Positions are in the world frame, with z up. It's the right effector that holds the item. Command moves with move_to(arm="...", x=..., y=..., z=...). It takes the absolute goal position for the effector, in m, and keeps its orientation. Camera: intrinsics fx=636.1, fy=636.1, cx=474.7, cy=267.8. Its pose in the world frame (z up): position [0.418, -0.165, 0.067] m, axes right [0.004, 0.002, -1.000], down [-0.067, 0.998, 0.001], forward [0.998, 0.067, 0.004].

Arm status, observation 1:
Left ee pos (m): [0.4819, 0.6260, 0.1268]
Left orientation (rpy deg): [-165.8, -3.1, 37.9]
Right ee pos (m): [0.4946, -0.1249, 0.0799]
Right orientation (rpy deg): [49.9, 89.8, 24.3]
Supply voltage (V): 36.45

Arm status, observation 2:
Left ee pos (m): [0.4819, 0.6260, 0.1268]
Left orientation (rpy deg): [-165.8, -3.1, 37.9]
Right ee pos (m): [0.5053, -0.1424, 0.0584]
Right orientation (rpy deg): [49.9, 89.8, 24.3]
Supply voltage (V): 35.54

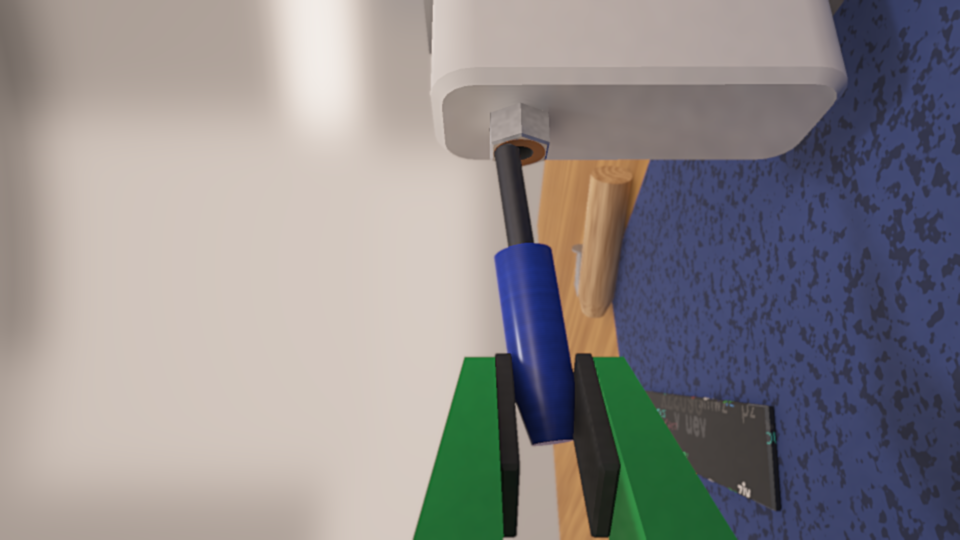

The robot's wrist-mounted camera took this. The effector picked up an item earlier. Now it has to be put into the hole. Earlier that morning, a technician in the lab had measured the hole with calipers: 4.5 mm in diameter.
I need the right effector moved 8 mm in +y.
move_to(arm="right", x=0.5053, y=-0.1344, z=0.0584)
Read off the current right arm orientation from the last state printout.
[49.9, 89.8, 24.3]
